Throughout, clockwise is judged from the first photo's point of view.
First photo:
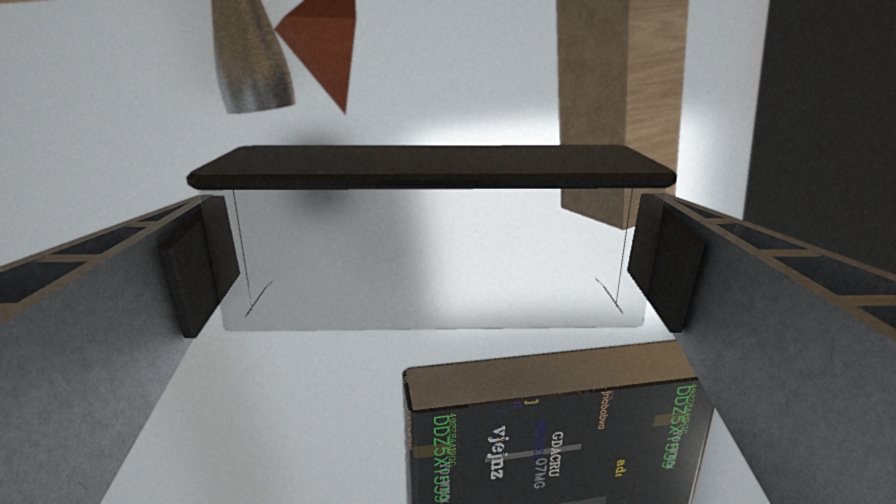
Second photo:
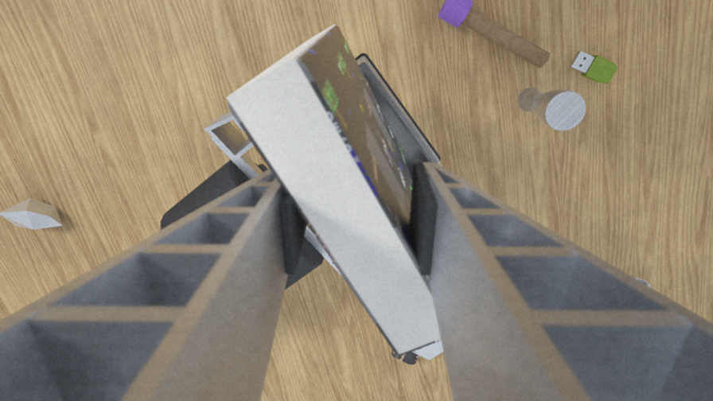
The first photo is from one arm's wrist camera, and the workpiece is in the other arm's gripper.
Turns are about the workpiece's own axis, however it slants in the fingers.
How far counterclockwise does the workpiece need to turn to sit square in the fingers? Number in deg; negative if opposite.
29
